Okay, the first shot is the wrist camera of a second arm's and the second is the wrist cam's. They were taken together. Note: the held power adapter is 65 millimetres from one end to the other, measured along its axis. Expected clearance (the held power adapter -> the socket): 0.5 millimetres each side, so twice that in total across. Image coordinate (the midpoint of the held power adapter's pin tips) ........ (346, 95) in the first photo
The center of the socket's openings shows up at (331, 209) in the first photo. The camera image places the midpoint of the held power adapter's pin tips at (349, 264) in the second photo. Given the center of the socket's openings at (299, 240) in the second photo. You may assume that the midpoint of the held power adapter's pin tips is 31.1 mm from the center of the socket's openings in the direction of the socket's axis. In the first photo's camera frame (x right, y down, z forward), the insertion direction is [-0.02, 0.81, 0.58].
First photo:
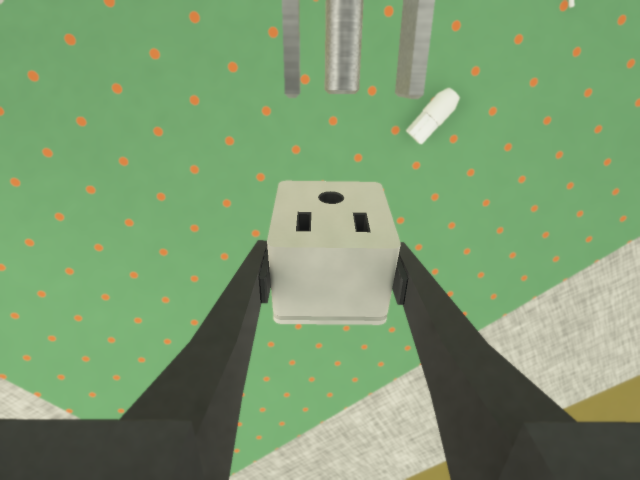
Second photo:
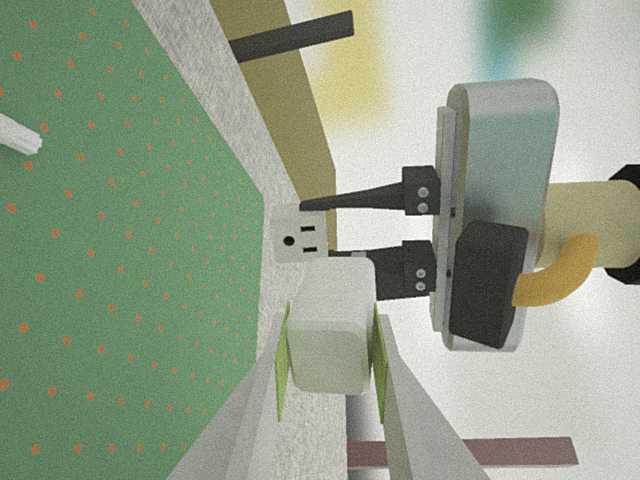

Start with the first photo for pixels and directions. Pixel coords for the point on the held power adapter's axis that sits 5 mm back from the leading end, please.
(347, 49)

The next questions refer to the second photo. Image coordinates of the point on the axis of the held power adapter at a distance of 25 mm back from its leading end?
(342, 294)

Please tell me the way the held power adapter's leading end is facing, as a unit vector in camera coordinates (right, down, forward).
[0.18, -0.45, 0.88]

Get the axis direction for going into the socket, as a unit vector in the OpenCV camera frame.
[-0.01, -0.43, 0.90]

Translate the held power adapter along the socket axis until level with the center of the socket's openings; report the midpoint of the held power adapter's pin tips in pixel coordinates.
(344, 236)

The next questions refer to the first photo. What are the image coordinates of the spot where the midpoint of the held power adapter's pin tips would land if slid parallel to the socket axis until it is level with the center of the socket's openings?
(335, 282)

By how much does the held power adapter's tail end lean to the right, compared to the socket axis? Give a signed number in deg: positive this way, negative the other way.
-1

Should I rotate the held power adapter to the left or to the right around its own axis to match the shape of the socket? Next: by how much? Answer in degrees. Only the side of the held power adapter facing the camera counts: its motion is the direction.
2° left

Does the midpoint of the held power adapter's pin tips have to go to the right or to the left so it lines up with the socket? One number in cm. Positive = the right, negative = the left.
-0.14

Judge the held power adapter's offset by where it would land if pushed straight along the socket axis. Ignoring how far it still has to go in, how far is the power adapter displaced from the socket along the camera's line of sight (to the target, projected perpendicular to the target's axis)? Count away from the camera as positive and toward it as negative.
-24.7 mm

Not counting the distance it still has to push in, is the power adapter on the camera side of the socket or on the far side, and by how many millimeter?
On the camera side, 24.7 mm.

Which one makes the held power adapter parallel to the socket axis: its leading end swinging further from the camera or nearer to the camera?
further

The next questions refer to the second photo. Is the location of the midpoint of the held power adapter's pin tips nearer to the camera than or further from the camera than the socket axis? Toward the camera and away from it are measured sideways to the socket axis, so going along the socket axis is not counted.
nearer

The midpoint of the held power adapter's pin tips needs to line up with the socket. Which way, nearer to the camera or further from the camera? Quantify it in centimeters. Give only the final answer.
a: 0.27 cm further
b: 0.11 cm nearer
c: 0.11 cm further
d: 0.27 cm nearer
c

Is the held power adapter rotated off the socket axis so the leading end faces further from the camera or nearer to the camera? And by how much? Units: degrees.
1° nearer
